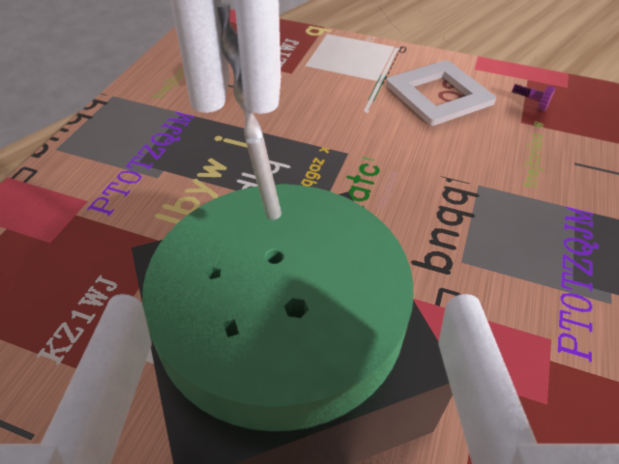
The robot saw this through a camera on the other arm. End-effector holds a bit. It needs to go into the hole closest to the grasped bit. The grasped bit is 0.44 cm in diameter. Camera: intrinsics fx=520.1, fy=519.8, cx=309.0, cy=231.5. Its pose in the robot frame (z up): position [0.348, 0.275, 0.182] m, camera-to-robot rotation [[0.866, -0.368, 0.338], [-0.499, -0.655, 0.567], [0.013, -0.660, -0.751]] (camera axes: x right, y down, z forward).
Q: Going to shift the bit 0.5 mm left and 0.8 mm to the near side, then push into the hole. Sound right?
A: No. That move goes the wrong way. Tilt the bit's rear end 8° right and 6° to the near side, pivoting on its leading end. Move the bit 0.5 mm left and 0.8 mm to the far side. Then slide it straight in.

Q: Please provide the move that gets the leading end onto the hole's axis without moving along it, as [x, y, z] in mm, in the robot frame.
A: [-0.1, 1.0, 0.0]

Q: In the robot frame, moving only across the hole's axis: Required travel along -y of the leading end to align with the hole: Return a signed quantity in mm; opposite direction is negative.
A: -1.0

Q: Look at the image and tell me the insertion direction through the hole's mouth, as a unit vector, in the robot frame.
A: [0.00, 0.00, -1.00]

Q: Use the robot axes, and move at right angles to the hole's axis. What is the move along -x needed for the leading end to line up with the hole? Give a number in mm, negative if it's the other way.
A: 0.1
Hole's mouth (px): (274, 256)
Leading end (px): (273, 215)
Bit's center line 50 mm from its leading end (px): (229, 40)
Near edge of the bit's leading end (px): (274, 219)
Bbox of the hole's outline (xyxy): [266, 249, 282, 262]
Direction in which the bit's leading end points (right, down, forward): [0.14, 0.72, 0.68]
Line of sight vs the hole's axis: 39°
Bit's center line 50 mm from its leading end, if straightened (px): (264, 49)
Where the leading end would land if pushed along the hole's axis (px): (276, 258)
